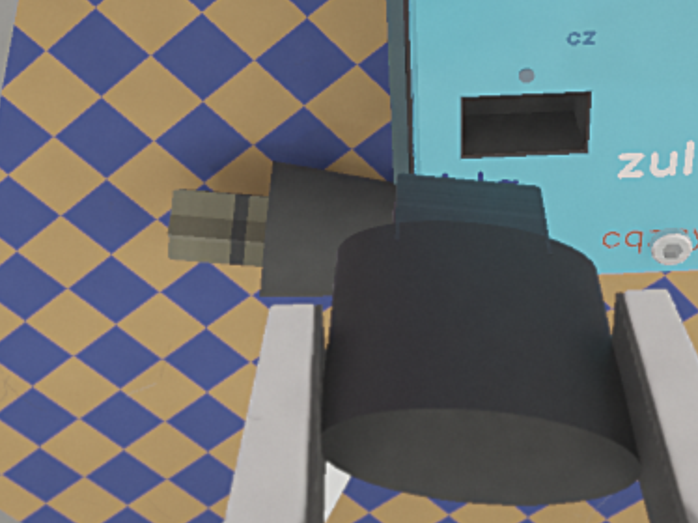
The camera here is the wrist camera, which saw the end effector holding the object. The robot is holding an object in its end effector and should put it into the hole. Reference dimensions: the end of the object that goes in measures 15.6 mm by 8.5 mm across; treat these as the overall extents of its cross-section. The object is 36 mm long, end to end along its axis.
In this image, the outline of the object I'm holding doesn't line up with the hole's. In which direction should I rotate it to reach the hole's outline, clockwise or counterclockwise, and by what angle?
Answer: Counterclockwise, 7°.

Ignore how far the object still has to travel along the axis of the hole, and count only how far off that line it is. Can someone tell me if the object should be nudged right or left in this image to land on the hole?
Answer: It should be nudged right.

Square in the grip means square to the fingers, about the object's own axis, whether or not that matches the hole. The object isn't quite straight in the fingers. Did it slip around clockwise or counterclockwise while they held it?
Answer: It slipped around clockwise, 7 degrees.

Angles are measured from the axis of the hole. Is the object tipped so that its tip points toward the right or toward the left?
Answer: Its tip points toward the right.

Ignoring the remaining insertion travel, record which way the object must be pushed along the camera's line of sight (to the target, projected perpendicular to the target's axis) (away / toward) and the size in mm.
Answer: Away, 6.5 mm

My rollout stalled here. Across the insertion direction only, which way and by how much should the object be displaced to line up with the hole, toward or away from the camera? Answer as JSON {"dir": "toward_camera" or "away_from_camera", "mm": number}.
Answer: {"dir": "away_from_camera", "mm": 6.5}

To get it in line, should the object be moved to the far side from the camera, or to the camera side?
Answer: To the far side from the camera, 6.5 mm.

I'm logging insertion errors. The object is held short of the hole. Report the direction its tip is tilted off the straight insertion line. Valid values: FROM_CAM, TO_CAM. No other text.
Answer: FROM_CAM

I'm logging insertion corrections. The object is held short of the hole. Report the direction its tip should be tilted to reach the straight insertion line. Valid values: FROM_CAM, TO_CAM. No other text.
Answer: TO_CAM

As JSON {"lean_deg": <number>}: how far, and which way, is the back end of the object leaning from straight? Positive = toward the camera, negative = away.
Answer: {"lean_deg": 5}
